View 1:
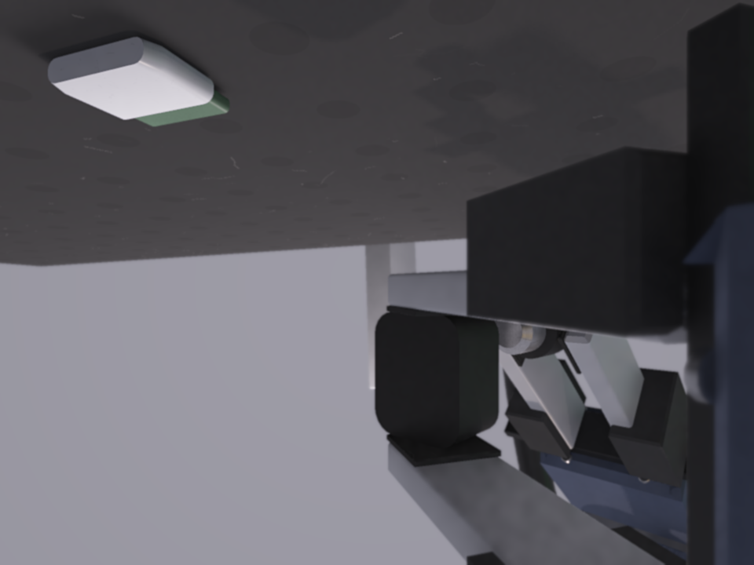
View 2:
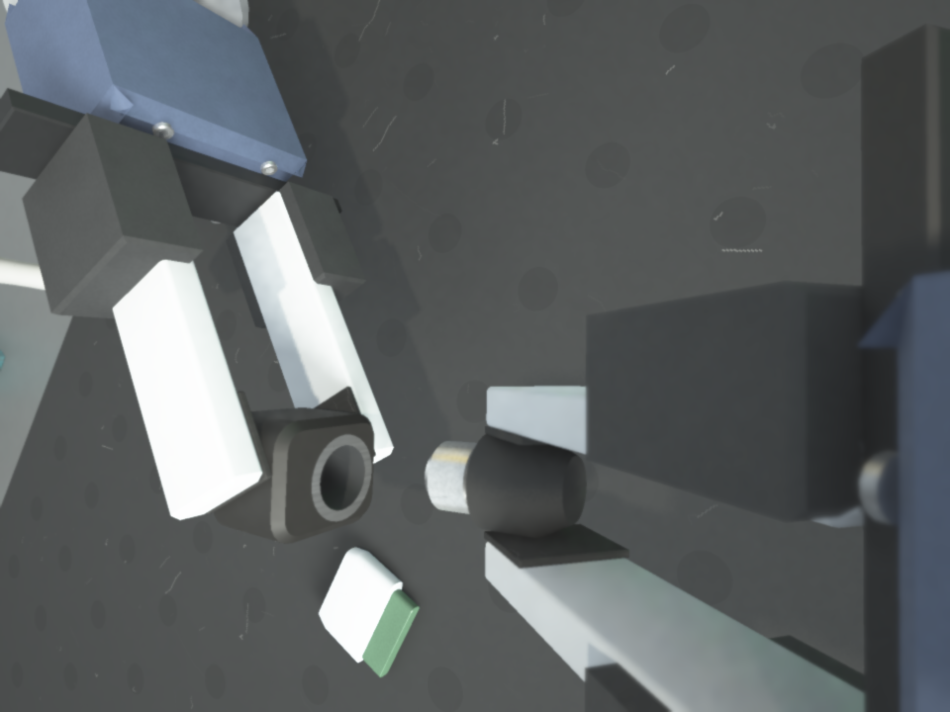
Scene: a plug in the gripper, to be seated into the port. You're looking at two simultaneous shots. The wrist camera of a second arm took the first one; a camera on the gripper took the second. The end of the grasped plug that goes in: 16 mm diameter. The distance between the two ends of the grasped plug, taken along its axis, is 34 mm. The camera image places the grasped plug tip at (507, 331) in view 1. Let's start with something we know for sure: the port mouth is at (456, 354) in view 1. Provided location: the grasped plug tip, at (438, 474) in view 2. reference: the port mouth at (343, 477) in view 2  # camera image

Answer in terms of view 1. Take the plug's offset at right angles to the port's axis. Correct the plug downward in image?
Yes
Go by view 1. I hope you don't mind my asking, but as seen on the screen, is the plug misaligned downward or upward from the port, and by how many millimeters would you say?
Upward, 4.3 mm
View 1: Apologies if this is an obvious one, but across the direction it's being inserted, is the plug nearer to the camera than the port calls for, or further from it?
nearer
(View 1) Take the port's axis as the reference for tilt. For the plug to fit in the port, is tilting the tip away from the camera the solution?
No
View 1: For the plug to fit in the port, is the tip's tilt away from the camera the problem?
Yes
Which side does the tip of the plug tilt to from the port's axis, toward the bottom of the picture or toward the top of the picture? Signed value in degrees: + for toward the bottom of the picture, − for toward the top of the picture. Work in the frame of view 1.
0
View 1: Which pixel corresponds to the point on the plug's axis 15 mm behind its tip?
(529, 328)
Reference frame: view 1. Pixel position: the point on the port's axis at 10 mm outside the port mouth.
(474, 350)
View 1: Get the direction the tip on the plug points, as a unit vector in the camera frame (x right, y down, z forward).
[-0.71, 0.00, -0.70]
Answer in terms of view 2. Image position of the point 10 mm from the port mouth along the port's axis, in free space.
(374, 483)
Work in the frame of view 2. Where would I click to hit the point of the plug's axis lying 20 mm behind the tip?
(514, 482)
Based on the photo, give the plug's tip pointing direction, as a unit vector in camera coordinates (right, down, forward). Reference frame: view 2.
[-0.87, 0.00, 0.50]
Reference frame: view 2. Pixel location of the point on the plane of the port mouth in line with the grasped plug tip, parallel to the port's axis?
(358, 460)
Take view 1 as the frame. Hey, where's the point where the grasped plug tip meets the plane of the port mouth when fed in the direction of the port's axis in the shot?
(467, 337)
